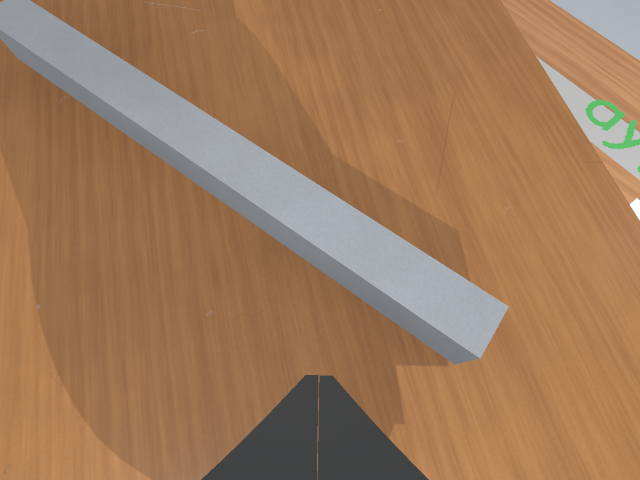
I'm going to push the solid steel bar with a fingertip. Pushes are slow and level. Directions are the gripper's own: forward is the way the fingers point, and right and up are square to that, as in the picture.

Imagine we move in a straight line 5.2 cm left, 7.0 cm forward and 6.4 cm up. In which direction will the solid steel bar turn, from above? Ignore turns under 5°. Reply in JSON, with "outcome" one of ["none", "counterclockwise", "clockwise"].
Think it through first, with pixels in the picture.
The push goes from (318, 390) to (182, 111).
In the picture, it goes mostly up.
The center of mass is at (208, 154). Projected to the push's height, it's at (209, 158).
The push's line passes through the center of mass.
Pushing up, through the center of mass, slides it with almost no turn.
Answer: {"outcome": "none"}
